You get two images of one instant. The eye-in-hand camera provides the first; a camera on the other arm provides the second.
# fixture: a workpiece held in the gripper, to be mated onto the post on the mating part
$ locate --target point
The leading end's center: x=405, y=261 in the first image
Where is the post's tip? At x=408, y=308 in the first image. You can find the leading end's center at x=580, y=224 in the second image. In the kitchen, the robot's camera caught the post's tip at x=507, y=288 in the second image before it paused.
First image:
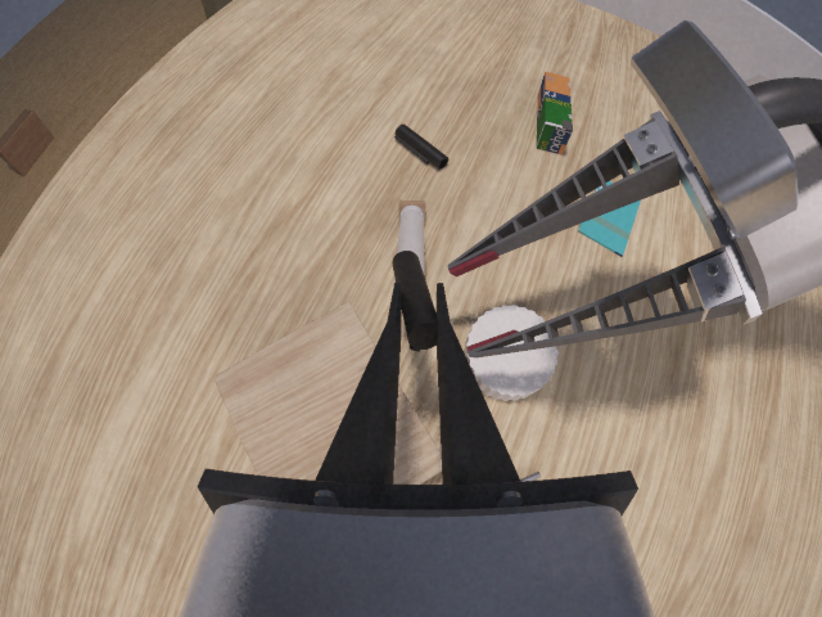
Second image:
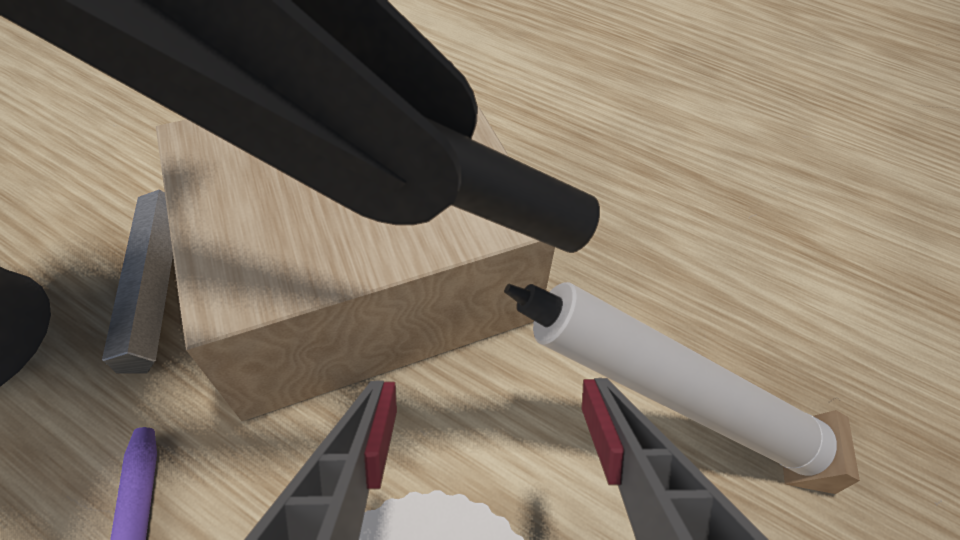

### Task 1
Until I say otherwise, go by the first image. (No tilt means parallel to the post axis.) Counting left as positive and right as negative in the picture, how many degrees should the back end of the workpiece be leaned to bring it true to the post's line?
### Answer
9°
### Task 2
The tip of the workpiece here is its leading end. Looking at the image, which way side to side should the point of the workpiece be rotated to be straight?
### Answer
Right
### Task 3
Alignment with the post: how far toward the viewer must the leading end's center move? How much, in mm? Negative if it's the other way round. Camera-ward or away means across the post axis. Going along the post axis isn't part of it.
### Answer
-26
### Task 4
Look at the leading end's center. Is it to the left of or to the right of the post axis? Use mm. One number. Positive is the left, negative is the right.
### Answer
2
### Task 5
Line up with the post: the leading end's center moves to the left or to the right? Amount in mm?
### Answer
Right, 2 mm
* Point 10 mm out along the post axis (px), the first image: x=407, y=322
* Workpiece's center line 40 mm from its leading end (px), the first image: x=420, y=319
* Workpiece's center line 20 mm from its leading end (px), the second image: x=493, y=186
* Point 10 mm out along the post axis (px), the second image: x=469, y=268
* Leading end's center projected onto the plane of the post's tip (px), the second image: x=584, y=226
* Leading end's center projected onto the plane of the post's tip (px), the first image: x=405, y=260
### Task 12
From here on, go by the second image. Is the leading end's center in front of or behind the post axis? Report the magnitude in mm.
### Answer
In front, 18 mm
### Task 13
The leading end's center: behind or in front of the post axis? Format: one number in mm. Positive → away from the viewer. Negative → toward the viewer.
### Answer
-18
